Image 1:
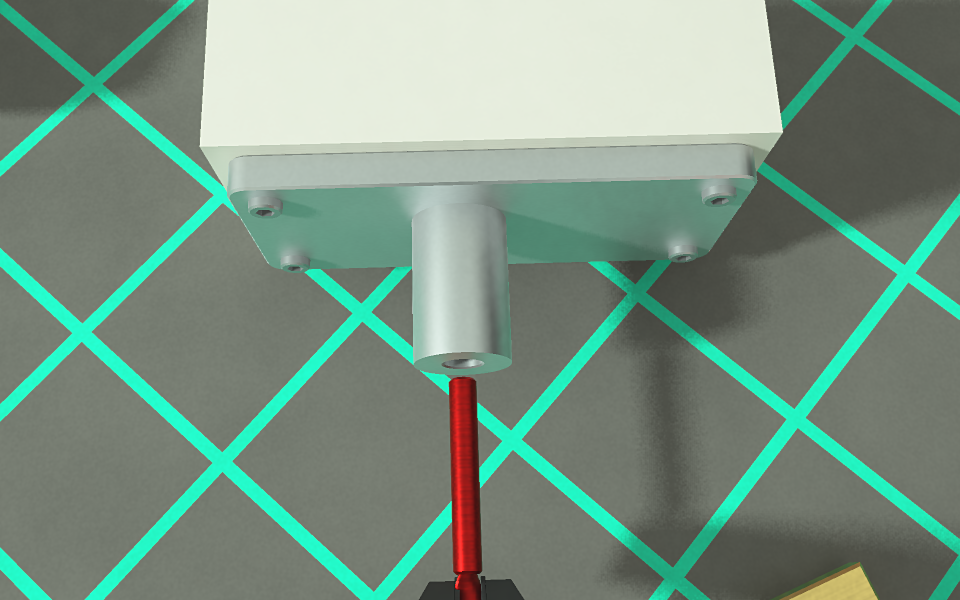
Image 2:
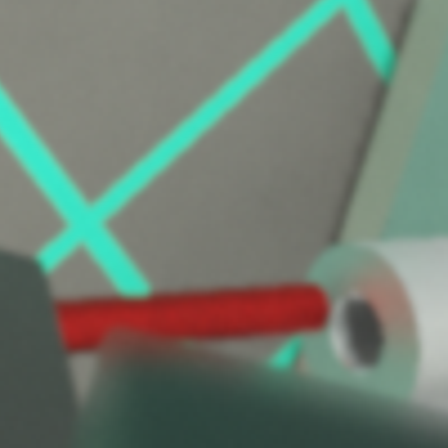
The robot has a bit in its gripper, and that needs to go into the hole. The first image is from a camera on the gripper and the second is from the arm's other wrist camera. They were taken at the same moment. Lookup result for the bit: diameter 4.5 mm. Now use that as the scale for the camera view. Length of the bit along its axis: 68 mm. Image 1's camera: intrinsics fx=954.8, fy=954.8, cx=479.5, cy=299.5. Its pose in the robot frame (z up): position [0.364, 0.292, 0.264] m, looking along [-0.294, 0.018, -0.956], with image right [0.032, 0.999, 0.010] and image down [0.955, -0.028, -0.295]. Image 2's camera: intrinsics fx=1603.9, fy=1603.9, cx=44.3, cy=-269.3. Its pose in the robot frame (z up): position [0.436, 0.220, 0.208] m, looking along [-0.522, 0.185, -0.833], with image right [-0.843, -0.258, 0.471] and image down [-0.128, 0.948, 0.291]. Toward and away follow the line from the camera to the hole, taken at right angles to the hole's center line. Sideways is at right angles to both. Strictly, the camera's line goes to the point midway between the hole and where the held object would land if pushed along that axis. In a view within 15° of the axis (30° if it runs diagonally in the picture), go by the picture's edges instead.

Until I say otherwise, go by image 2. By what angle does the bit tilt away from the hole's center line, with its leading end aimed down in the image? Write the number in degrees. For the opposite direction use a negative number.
0
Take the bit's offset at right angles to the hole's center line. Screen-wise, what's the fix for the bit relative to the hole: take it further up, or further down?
Take it further down on the screen.
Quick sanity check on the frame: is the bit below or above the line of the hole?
Above
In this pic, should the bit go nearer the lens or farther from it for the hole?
Nearer
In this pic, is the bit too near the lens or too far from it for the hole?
Too far
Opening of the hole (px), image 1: [462, 364]
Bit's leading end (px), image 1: [462, 379]
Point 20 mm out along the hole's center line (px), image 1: [466, 491]
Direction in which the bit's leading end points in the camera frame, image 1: [-0.03, -0.96, 0.29]
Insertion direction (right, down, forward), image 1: [-0.03, -0.96, 0.29]
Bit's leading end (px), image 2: [317, 306]
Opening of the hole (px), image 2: [357, 333]
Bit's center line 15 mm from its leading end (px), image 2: [188, 317]
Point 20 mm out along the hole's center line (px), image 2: [181, 349]
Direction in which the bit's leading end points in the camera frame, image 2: [0.84, 0.13, 0.52]
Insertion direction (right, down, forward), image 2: [0.84, 0.13, 0.52]
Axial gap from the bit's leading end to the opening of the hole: 2 mm
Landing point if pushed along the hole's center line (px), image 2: [329, 305]
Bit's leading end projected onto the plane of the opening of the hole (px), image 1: [462, 369]
